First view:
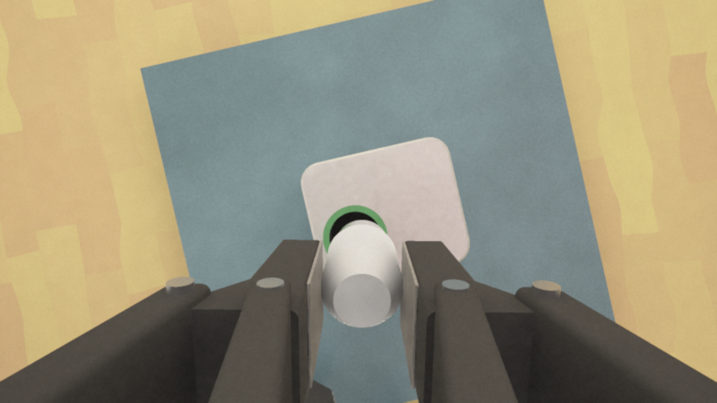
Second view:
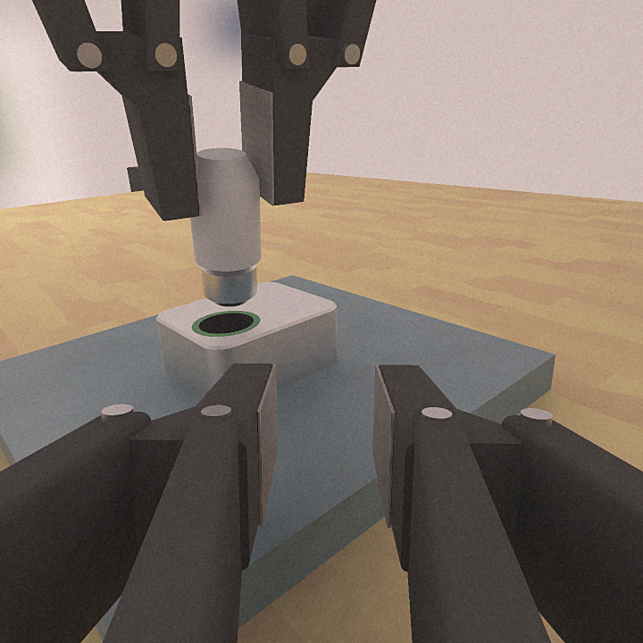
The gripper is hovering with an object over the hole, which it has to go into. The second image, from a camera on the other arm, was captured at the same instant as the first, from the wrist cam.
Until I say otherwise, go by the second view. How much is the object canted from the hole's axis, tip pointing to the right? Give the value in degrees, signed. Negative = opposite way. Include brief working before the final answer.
Tip at (230, 297)
30 mm back along its center line: (224, 205)
If it were straight, that would be at (219, 200)
The difference has a component of 4.9 px to the right
At about 3.52 px/mm, that's 4.9 / 3.52 = 1.4 mm
Its rear end leans asin(1.4 / 30) = 3° that way, so its tip points to the left
Final answer: -3
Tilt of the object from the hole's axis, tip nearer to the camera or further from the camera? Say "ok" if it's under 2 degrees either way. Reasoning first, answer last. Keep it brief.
Tip at (230, 297)
30 mm back along its center line: (224, 205)
If it were straight, that would be at (219, 200)
The difference has a component of 2.9 px nearer to the camera
At about 0.53 px/mm, that's 2.9 / 0.53 = 5.5 mm
Its rear end leans asin(5.5 / 30) = 11° that way, so its tip points further from the camera
Final answer: further
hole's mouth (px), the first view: (355, 237)
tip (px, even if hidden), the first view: (361, 243)
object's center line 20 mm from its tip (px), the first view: (362, 264)
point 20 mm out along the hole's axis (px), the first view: (354, 244)
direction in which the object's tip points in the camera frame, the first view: [0.01, -0.20, 0.98]
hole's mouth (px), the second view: (226, 322)
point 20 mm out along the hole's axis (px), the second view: (218, 262)
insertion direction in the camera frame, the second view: [0.05, 0.93, 0.38]
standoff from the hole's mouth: 8.6 mm
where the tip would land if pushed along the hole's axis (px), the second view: (233, 322)
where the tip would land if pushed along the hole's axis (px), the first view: (361, 241)
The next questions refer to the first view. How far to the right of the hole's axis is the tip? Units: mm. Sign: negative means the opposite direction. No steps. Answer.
+2.2
